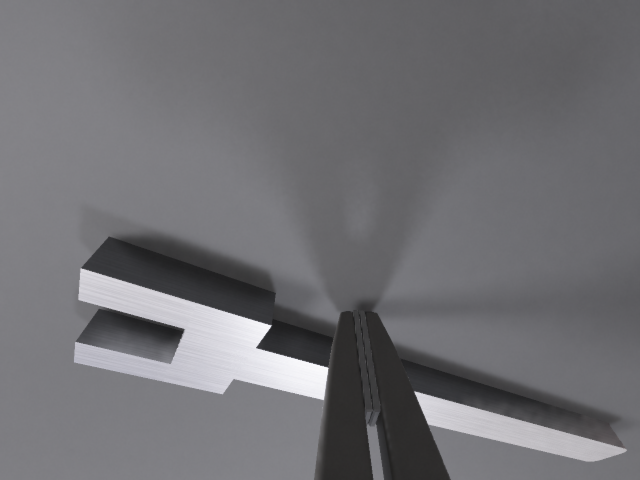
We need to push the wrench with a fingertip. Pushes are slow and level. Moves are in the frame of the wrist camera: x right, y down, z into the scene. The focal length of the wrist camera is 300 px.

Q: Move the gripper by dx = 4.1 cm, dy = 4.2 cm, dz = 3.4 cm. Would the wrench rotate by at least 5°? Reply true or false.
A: false

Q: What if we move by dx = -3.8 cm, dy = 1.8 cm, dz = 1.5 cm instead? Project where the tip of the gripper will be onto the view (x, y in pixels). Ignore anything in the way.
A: [264, 352]

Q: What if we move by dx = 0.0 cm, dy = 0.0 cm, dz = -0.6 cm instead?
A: [359, 322]
